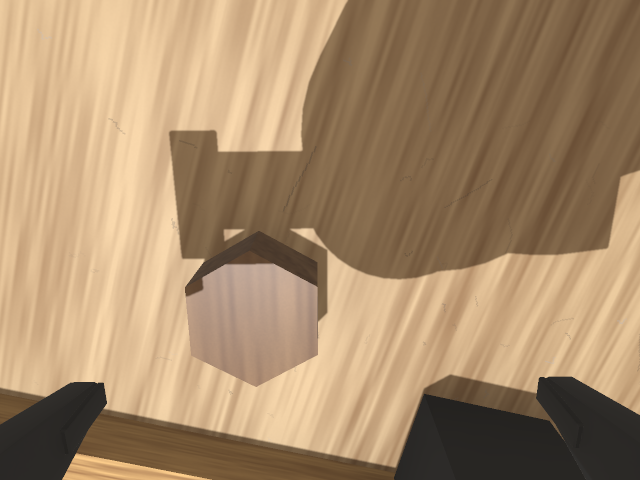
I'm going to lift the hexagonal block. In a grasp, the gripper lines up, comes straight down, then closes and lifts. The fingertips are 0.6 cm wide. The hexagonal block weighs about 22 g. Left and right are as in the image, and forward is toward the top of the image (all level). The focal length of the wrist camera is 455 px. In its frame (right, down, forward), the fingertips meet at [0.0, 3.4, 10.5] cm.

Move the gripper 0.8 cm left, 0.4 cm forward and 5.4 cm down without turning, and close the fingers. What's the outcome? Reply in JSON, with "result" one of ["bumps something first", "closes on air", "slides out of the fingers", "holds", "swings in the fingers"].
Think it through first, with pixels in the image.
Open fingertips: [151, 286] and [441, 282]
Their height above the table: 1.4 cm
Way in: clear.
The fingers overlap it by 1.0 cm from their tips.
Width at the pads: 4.2 cm
Once gripped, the pads press on it head-on.
Weight: about 22 g
Center of mass: [257, 306], 0.9 cm horizontally from the middle of where it's gripped
The pads can hold that.
Answer: {"result": "holds"}

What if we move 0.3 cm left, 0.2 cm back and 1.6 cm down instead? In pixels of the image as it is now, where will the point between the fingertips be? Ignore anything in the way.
[307, 361]

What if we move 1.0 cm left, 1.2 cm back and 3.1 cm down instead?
[289, 363]

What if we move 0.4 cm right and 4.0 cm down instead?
[333, 314]

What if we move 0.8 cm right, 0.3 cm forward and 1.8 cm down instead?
[353, 339]
